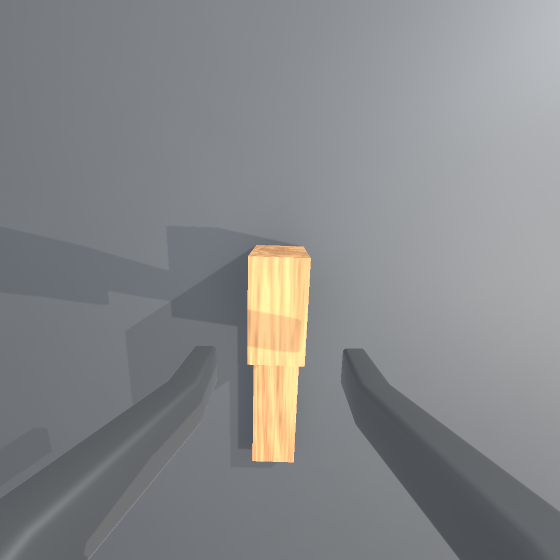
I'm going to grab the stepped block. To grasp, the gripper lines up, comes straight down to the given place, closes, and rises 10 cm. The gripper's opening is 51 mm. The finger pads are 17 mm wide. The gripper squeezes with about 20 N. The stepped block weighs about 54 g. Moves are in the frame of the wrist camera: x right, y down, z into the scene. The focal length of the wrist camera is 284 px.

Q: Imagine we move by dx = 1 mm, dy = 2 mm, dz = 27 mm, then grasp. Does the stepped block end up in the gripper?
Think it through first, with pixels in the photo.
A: Open fingertips: (229, 351) and (330, 353)
Their height above the table: 38 mm
Way in: clear.
The fingers overlap it by 6 mm from their tips.
Width at the pads: 27 mm
Once gripped, the pads press on it head-on.
Weight: about 54 g
Center of mass: (277, 331), 2 mm horizontally from the middle of where it's gripped
The pads can hold that.
Answer: Yes.
